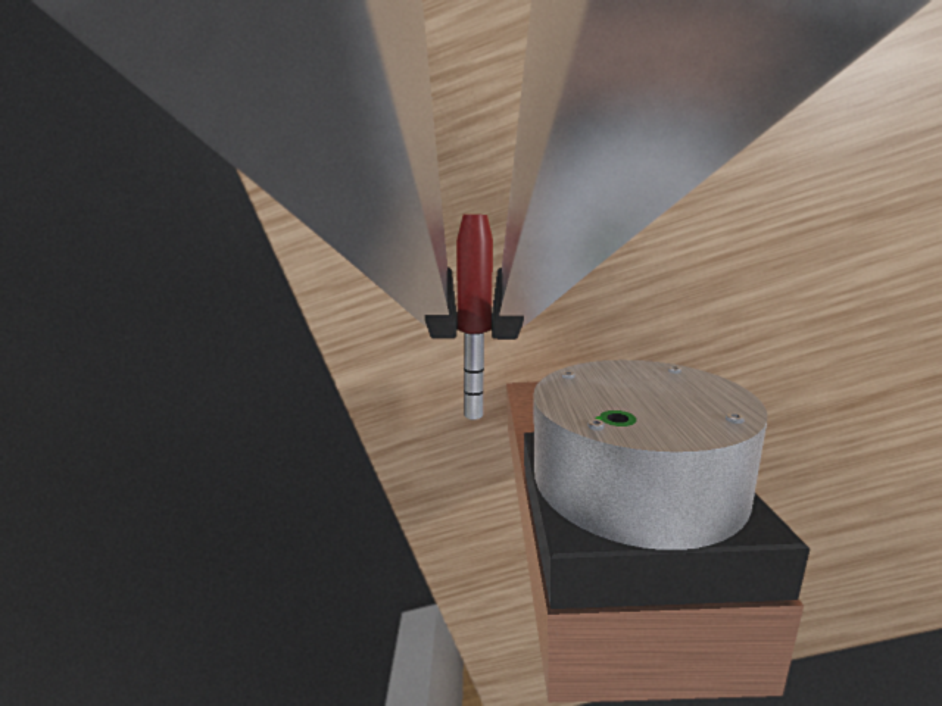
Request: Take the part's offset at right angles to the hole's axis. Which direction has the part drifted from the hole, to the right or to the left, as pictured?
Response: It has drifted to the left.
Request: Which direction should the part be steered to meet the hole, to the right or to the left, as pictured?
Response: It should be steered to the right.
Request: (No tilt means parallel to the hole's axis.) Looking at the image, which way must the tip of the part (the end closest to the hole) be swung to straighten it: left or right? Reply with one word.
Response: right
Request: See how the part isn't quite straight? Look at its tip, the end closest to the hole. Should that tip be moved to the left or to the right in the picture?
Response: Right
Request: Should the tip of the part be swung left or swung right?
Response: It should be swung right.
